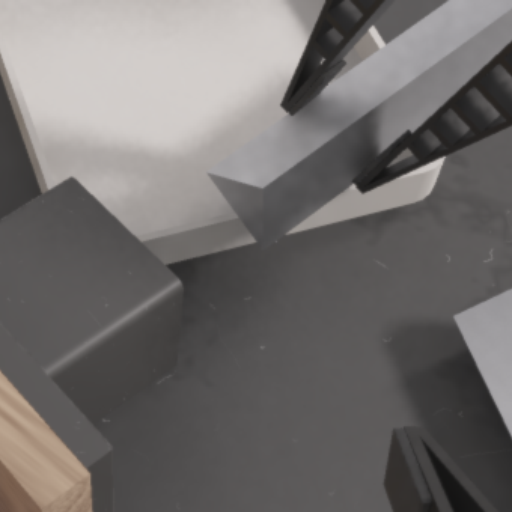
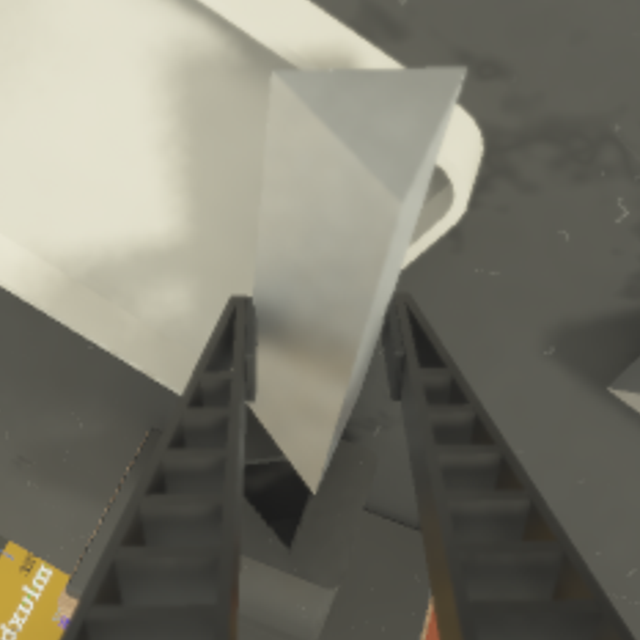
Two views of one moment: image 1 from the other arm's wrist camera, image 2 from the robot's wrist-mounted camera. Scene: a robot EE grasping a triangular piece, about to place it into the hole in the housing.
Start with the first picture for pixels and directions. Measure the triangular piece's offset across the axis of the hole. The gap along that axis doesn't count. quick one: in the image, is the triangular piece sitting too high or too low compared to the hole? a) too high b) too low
b
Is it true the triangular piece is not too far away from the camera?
Yes
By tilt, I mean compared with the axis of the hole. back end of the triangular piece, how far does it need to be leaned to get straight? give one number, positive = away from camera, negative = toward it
+5.7°
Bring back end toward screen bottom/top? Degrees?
Toward screen bottom, 2.0°
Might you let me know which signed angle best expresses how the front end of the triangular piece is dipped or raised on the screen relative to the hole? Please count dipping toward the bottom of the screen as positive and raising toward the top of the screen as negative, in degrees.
+2.0°
